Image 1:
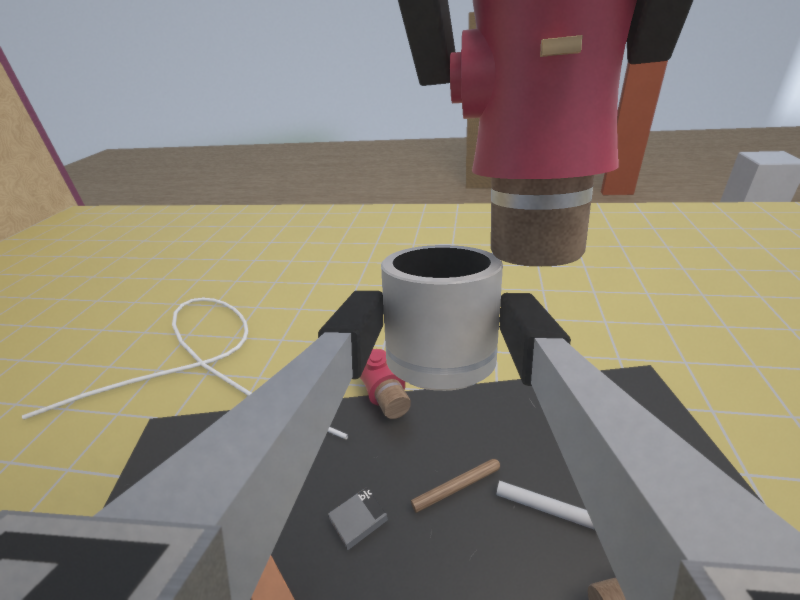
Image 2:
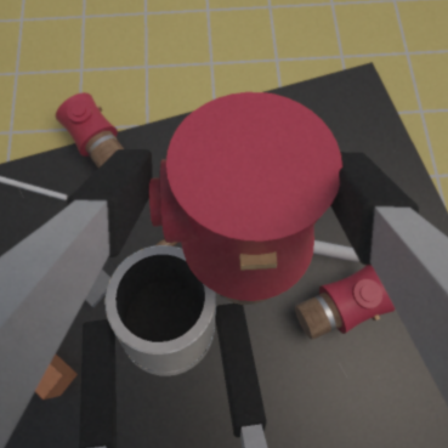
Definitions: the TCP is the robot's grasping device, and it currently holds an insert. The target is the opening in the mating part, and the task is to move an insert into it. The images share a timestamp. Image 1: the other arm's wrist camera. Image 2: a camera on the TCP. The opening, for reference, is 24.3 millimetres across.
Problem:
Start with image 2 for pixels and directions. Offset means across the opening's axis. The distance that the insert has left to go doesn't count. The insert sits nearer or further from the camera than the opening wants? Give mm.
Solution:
Further, 8.1 mm.
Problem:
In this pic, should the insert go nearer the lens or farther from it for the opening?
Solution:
Nearer
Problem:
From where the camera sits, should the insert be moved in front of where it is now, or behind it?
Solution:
in front
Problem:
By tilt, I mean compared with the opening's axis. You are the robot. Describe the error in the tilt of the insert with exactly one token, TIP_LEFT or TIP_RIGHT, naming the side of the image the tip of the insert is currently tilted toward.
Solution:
TIP_RIGHT
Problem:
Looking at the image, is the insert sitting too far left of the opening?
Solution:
No
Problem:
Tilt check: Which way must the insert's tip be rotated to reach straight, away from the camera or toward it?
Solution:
The tip must be rotated 1.8° toward the camera.
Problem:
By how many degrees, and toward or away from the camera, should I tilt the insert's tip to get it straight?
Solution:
1.8 degrees, toward the camera.
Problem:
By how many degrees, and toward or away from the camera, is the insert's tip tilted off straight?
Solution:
1.8 degrees, away from the camera.
